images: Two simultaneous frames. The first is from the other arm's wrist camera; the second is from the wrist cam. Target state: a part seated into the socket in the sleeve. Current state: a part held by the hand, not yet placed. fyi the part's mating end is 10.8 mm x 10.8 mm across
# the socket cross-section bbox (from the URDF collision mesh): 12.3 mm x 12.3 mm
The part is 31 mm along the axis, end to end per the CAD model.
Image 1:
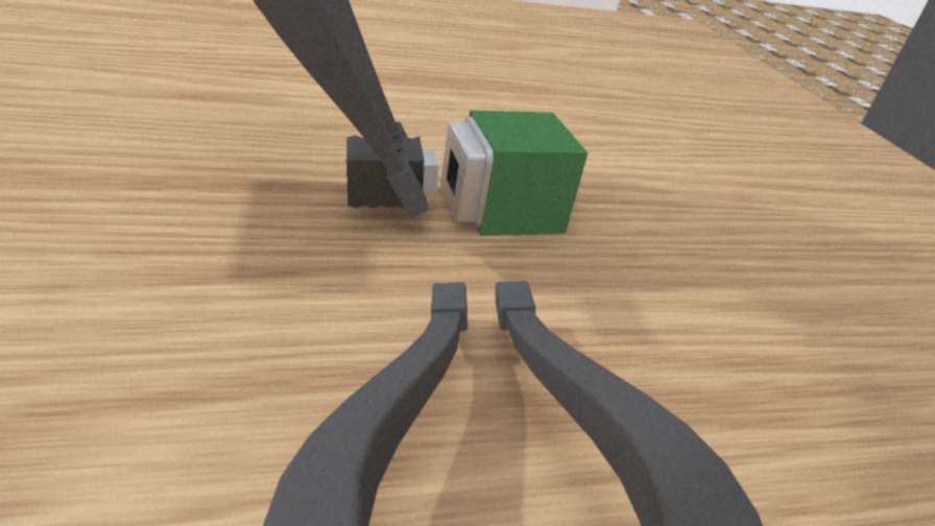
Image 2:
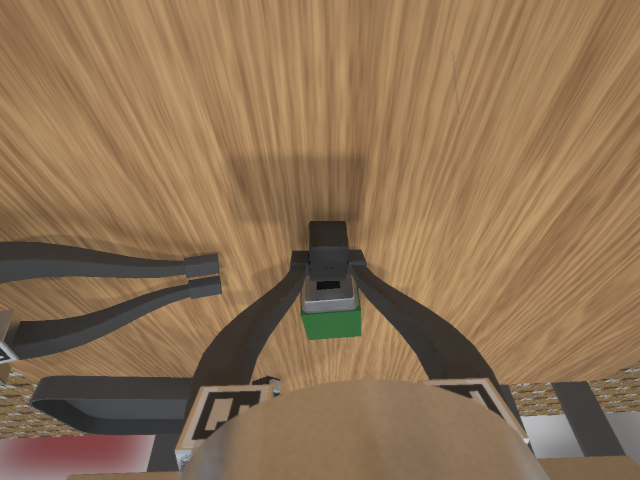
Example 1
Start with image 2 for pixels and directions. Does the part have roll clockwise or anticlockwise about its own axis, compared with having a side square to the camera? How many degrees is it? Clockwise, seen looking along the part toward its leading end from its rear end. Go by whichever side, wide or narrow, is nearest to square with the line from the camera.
4° anticlockwise
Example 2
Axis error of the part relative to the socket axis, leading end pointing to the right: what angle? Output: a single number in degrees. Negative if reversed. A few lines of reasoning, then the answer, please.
Leading end at x=327, y=273
30 mm back along its center line: x=328, y=234
If it were straight, that would be at x=321, y=237
The difference has a component of 7.5 px to the right
At about 2.14 px/mm, that's 7.5 / 2.14 = 3.5 mm
Its rear end leans asin(3.5 / 30) = 7° that way, so its leading end points to the left
Answer: -7
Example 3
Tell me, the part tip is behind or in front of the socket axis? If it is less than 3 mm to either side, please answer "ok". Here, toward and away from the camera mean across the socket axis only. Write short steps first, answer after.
Image 2: leading end at x=327, y=273, socket at x=327, y=279
Image 1: leading end at x=436, y=171, socket at x=452, y=172
Let g be the gap along the axis, d the offset away from image 2's camera, and s the offset to the right in image 2
s ≈ 0.0 mm
In image 2 it looks 3.1 mm out along the axis: 0.55 g + 0.84 d = 3.1
In image 1 it looks 5.5 mm out along the axis: 0.96 g + 0.11 d + 0.24 s = 5.5
Solving: g = 5.7 mm, d = -0.1 mm
Answer: ok
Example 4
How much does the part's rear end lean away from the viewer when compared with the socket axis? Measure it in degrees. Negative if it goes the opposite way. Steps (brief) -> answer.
If it were straight, the part would be seen about 34° from end-on
It's seen about 38° from end-on
Its rear end leans 38 - 34 = 4° away from the viewer, so its leading end points toward the viewer
Answer: +4
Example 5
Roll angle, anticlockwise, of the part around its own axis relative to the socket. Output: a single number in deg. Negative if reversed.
0
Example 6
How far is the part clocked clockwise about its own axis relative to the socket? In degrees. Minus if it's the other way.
0
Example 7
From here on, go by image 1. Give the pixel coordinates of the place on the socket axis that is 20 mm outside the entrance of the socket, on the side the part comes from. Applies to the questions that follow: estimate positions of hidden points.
x=395, y=171
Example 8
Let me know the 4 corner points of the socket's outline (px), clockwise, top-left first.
x=450, y=148, x=458, y=164, x=454, y=196, x=446, y=178
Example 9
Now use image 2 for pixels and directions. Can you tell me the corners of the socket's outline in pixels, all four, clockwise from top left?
x=316, y=270, x=338, y=268, x=339, y=287, x=317, y=289
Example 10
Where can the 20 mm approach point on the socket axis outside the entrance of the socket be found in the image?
x=324, y=257
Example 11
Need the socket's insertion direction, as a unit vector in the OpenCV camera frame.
[0.10, 0.64, 0.76]
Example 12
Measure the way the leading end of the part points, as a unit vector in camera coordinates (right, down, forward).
[-0.01, 0.69, 0.73]
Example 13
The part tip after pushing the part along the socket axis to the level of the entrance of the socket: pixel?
x=327, y=279
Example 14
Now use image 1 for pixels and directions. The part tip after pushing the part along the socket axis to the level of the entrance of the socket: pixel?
x=452, y=171
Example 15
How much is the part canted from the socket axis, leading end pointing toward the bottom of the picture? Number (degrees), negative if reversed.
0
